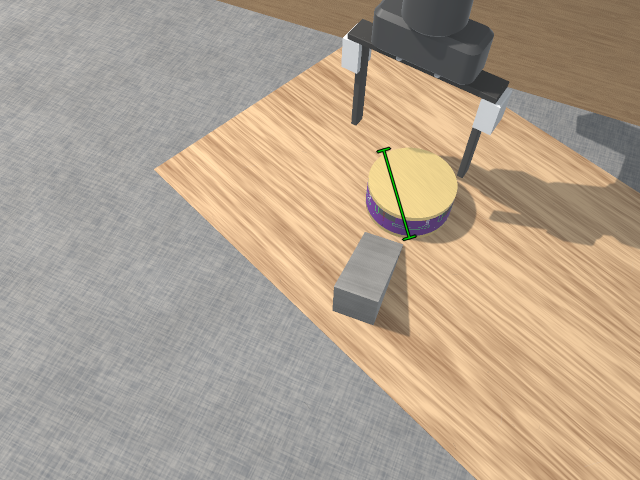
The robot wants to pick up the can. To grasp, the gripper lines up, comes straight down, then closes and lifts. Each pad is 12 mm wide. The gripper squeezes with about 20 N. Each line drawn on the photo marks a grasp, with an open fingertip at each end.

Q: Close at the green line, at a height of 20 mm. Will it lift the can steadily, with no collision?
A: Yes.

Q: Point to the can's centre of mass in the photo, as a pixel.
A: (410, 192)
